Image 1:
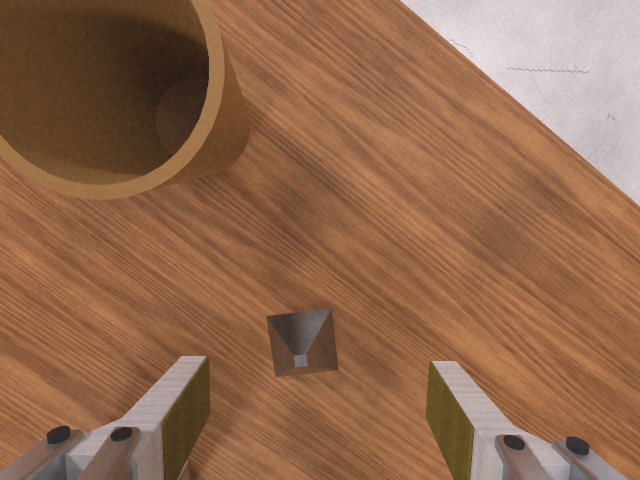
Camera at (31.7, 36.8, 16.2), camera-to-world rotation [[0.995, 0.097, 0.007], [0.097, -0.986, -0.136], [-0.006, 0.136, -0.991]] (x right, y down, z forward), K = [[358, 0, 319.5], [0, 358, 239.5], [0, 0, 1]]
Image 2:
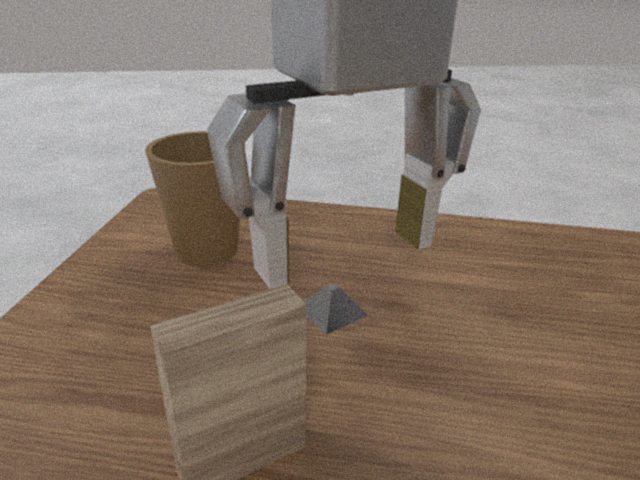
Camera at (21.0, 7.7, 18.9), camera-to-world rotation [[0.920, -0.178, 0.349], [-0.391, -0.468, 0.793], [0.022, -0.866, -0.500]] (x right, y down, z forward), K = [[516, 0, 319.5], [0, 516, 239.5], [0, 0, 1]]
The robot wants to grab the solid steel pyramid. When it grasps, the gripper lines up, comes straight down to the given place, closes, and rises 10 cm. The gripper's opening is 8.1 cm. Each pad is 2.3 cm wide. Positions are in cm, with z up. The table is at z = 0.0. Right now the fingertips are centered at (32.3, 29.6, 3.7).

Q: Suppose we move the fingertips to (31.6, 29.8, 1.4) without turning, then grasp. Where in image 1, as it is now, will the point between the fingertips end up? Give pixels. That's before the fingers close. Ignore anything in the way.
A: (304, 351)

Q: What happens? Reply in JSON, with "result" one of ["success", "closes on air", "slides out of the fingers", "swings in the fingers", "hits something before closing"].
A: {"result": "slides out of the fingers"}

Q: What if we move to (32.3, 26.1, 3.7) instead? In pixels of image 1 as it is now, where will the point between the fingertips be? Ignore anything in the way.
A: (309, 472)

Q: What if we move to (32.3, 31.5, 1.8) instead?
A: (323, 321)
